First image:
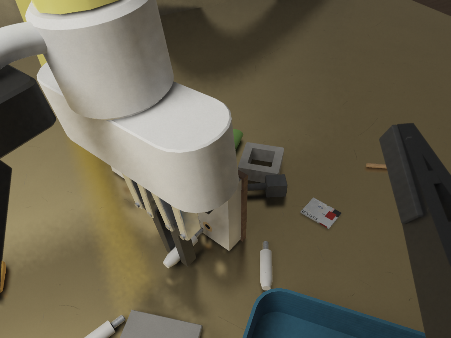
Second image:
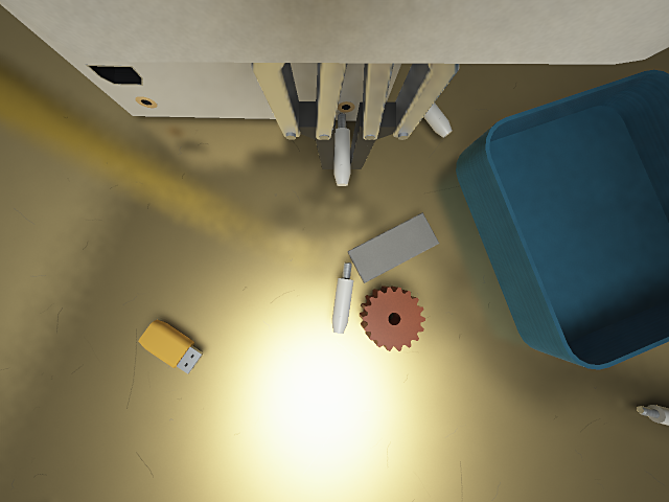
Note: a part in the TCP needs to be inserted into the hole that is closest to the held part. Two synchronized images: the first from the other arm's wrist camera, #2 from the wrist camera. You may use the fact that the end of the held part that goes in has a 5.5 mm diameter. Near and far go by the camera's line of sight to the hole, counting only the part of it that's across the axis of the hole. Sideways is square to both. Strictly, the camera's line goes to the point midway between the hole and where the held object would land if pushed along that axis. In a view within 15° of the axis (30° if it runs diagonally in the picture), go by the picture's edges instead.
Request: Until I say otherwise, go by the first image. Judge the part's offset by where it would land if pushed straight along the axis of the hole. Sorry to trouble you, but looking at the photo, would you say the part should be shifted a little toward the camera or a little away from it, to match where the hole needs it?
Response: toward
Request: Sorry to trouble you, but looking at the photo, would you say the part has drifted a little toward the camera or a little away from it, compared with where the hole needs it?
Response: away
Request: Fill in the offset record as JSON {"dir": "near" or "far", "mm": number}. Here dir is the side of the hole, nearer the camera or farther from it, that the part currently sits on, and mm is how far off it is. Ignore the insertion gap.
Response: {"dir": "far", "mm": 1.7}
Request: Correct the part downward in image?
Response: Yes
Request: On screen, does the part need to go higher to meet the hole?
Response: No
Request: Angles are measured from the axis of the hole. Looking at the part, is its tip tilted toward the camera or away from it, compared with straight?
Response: toward
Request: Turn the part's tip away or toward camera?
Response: away
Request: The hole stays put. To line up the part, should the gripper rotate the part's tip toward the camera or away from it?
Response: Rotate the tip 4.3° away from the camera.
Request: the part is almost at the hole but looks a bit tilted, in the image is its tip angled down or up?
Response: its tip is angled up.
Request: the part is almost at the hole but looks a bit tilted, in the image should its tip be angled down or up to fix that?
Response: its tip should be angled down.
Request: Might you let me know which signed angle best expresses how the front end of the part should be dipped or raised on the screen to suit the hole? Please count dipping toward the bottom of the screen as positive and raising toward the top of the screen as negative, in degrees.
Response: +2.3°
